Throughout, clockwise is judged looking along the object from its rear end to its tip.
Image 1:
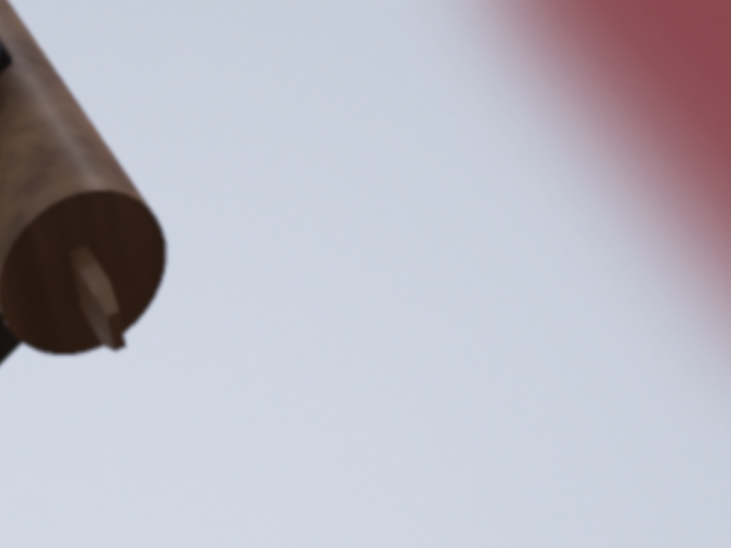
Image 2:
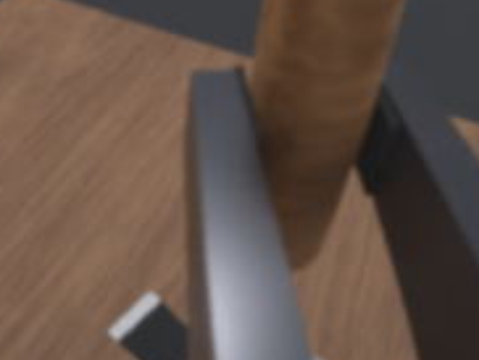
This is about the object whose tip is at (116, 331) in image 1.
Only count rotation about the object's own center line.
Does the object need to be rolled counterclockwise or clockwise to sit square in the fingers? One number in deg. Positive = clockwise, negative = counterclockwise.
20
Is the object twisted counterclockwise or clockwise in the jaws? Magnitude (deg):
counterclockwise, 20 degrees
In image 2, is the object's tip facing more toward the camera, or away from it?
away
